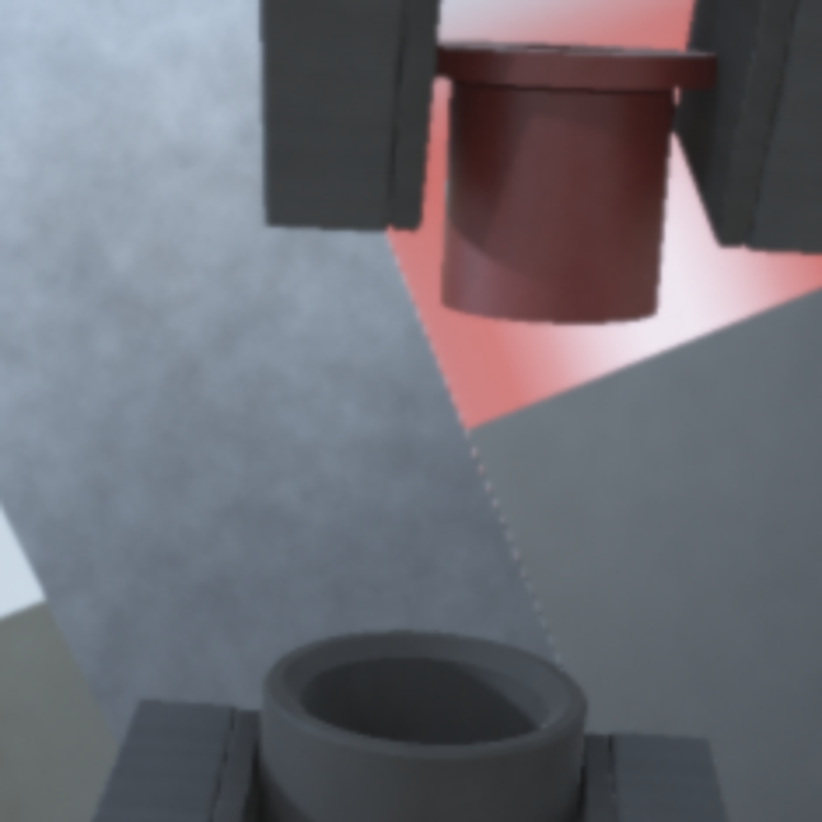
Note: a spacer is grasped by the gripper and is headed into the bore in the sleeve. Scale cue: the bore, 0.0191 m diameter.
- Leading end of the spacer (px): (548, 306)
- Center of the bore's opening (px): (425, 686)
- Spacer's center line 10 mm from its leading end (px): (557, 158)
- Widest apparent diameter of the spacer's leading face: 217 px
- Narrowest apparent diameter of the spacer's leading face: 34 px
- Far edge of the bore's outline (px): (431, 642)
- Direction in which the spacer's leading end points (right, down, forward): [-0.04, 0.94, 0.34]
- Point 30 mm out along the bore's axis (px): (452, 293)
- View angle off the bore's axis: 68°
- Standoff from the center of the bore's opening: 29.9 mm
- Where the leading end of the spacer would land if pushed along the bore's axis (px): (514, 700)
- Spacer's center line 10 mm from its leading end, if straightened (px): (561, 158)
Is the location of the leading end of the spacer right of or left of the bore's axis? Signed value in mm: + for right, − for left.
6.8
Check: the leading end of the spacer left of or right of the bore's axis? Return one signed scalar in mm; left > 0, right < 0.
-6.8
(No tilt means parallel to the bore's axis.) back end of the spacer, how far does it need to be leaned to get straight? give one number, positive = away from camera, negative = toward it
-2°
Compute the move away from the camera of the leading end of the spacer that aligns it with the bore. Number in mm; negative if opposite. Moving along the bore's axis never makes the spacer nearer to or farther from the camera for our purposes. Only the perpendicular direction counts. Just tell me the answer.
1.4
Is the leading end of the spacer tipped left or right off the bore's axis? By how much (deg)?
1° right
